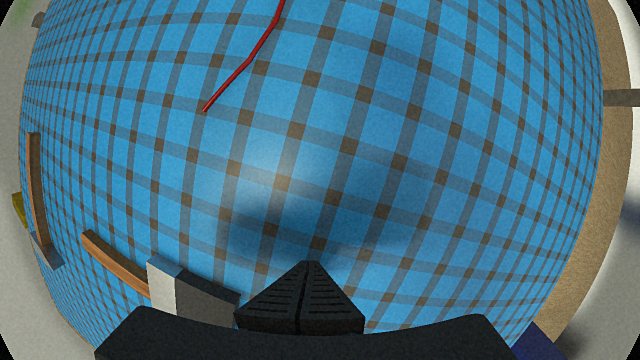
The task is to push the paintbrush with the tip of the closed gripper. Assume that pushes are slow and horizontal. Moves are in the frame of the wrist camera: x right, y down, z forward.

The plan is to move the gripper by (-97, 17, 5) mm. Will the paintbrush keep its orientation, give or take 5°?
Yes
